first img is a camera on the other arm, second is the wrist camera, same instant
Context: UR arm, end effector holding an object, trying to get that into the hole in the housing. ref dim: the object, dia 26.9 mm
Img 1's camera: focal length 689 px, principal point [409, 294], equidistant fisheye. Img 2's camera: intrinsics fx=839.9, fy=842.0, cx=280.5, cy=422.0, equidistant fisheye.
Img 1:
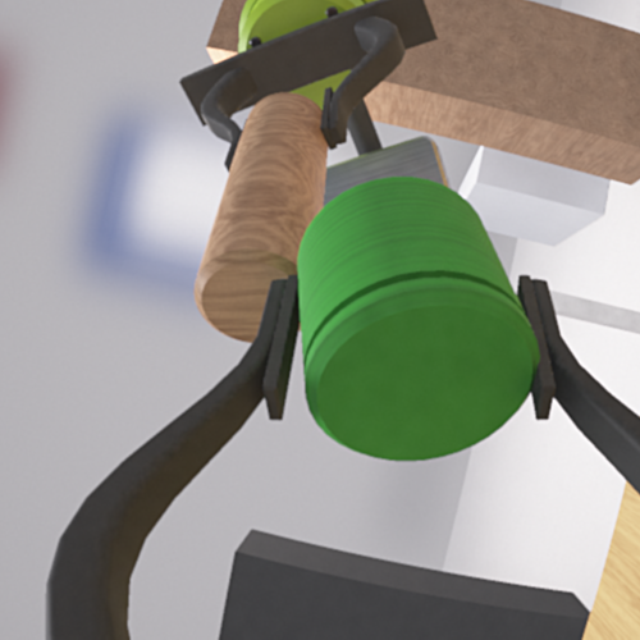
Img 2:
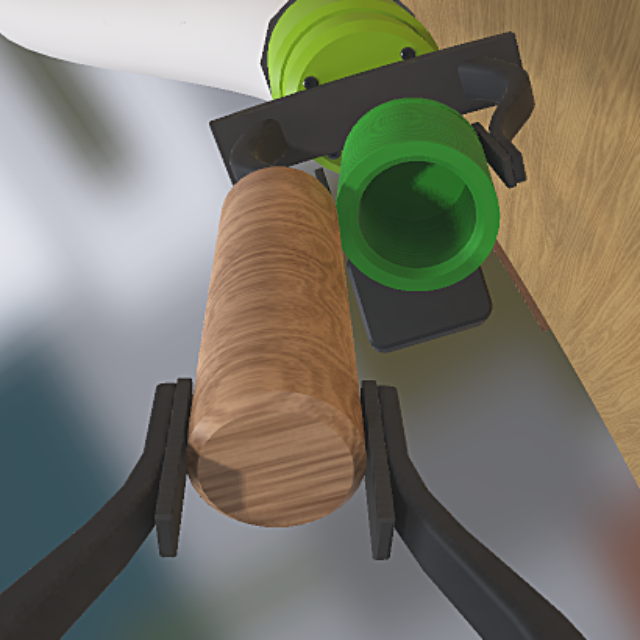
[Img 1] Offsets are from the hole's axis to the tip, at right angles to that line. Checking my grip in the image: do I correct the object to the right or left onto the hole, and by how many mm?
Right, 30.3 mm
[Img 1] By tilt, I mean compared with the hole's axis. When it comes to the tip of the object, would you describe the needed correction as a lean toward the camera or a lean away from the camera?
Toward
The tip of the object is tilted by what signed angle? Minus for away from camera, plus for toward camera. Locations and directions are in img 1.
-1.8°
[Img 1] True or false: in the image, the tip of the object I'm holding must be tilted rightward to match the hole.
True
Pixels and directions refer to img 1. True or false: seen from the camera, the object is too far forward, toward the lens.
False
